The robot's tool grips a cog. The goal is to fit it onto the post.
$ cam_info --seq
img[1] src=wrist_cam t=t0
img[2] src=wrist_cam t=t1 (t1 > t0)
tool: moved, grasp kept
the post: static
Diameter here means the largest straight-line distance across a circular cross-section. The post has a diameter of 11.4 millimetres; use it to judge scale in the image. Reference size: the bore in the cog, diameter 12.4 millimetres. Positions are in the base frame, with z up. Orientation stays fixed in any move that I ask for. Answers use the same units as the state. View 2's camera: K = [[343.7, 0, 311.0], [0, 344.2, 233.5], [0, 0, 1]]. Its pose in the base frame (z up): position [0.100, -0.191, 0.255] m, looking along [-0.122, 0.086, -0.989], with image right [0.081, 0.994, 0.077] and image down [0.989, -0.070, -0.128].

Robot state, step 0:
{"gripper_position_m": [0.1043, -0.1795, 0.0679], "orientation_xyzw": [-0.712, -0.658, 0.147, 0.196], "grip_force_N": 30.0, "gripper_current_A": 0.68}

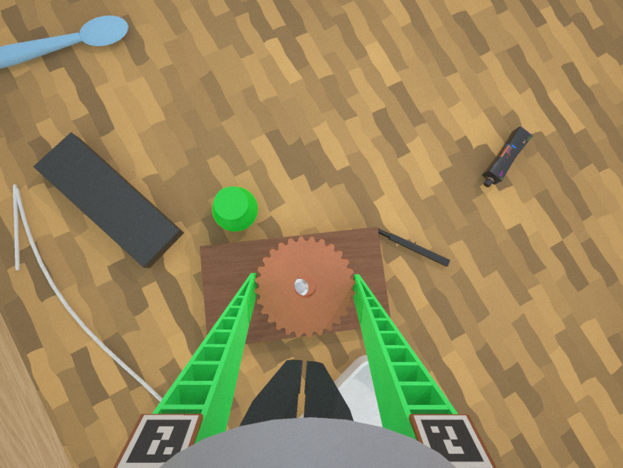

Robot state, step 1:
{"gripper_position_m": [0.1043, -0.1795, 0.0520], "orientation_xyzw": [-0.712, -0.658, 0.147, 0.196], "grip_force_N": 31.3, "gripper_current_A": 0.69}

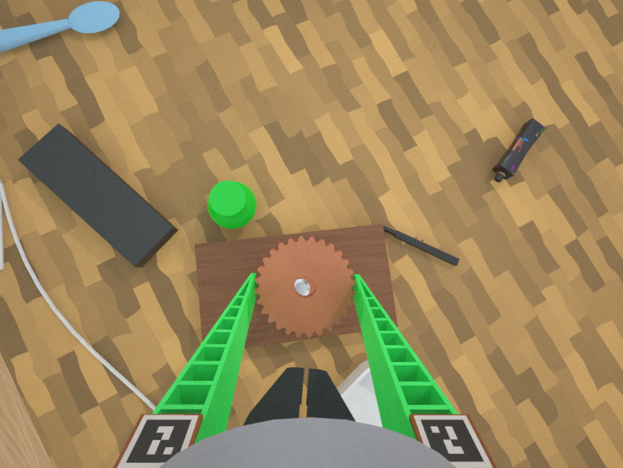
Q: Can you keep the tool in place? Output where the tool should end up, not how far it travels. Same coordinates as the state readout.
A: [0.1043, -0.1795, 0.0520]
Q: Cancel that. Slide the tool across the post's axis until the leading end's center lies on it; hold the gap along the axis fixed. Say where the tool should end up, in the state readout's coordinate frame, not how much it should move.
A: [0.1063, -0.1818, 0.0520]
